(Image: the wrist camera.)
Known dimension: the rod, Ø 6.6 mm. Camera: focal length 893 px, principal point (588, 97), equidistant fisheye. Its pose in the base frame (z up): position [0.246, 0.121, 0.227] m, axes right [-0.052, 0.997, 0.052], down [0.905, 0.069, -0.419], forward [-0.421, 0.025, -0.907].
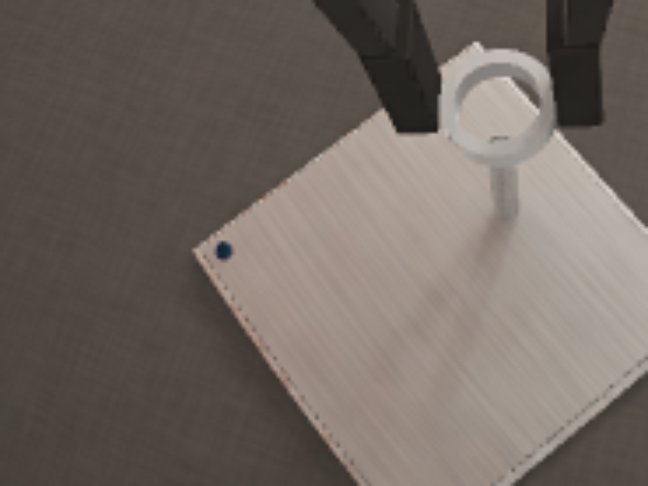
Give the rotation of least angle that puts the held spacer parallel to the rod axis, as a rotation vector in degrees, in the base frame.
[-5, 1, 0]

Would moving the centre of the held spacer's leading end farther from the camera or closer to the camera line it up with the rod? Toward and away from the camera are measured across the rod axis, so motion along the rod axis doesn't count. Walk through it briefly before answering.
Bottom at (501, 114), rod at (500, 148)
Gap along the axis ≈ 8.6 mm
Pushed straight on, it lands at (502, 130)
Its miss has a component of 17.3 px farther from the camera
Scale that way ≈ 4.34 px/mm
Offset = 17.3 / 4.34 = 4.0 mm
=> closer

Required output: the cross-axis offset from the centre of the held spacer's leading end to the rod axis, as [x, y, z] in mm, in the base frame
[4.1, -0.1, 0.0]
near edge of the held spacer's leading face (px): (506, 167)
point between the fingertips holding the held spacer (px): (498, 101)
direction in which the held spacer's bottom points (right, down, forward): [0.04, 0.44, 0.90]
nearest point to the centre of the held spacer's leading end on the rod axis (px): (499, 132)
